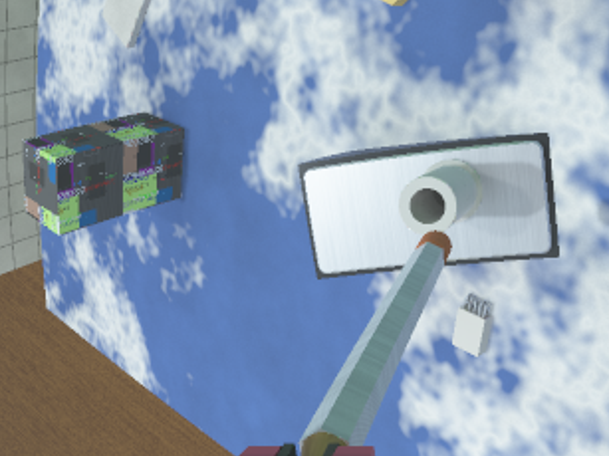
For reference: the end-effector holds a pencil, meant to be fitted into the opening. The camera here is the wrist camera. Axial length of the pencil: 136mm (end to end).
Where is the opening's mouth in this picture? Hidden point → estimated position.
[427, 206]

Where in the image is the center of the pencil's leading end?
[436, 245]

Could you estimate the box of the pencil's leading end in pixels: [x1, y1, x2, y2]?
[423, 232, 448, 257]

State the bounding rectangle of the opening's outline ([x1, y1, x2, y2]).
[409, 188, 445, 224]

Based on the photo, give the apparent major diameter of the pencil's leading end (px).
25 px

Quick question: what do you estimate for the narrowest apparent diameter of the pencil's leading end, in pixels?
24 px

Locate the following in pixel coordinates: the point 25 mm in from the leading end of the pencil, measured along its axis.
[422, 269]

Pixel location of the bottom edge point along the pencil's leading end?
[437, 257]

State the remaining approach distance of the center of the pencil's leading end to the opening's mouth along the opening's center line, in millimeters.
31 mm

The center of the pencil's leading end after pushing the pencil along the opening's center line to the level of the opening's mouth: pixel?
[458, 225]

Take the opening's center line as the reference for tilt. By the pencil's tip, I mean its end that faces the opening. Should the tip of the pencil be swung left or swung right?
It should be swung right.

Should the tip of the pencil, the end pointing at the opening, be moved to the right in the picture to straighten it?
Yes

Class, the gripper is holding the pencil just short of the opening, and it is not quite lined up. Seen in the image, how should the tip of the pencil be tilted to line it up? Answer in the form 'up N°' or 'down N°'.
down 4°

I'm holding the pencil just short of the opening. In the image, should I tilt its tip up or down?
Down

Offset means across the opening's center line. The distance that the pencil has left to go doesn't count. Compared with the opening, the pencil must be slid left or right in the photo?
Left

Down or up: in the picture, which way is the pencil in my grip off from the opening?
down
